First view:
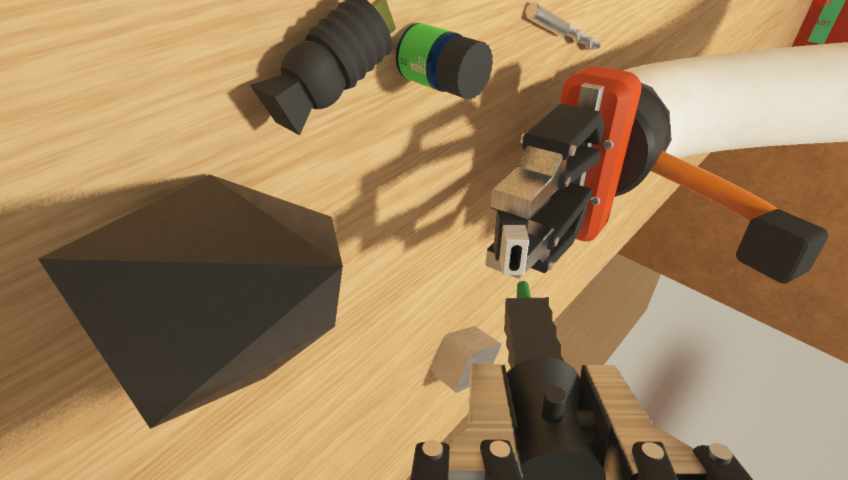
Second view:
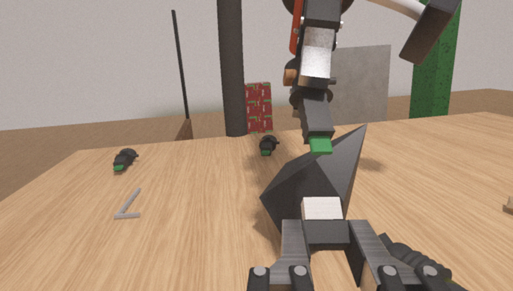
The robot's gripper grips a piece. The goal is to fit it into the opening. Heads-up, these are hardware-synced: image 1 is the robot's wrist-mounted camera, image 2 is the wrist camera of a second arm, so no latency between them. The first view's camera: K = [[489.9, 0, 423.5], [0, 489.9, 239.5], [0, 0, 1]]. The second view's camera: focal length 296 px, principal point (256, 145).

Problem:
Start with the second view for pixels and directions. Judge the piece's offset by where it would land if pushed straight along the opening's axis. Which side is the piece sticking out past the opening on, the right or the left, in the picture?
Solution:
right
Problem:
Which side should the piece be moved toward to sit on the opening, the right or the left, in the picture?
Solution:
left
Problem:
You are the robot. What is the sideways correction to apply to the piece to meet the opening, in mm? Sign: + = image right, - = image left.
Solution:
-4.8 mm
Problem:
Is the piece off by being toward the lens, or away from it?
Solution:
Away from the lens, 3.3 mm.
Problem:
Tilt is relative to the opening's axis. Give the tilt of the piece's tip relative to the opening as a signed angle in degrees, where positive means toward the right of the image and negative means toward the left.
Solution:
+3°
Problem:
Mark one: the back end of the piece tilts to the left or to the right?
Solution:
left
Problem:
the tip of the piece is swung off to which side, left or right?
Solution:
right
